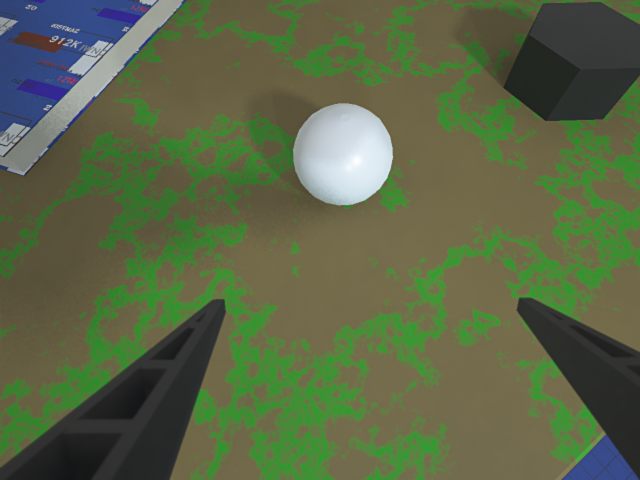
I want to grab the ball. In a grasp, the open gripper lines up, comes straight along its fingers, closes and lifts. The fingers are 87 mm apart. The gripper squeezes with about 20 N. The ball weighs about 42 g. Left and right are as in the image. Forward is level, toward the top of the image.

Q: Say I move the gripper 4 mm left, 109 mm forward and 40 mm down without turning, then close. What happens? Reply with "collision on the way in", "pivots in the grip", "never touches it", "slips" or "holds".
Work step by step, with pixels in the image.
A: Open fingertips: (259, 132) and (424, 132)
Their height above the table: 30 mm
Way in: clear.
The fingers overlap it by 30 mm from their tips.
Width at the pads: 48 mm
Once gripped, the pads press on it about 15° from head-on.
Weight: about 42 g
Center of mass: (342, 155)
The pads can hold that.
Answer: holds
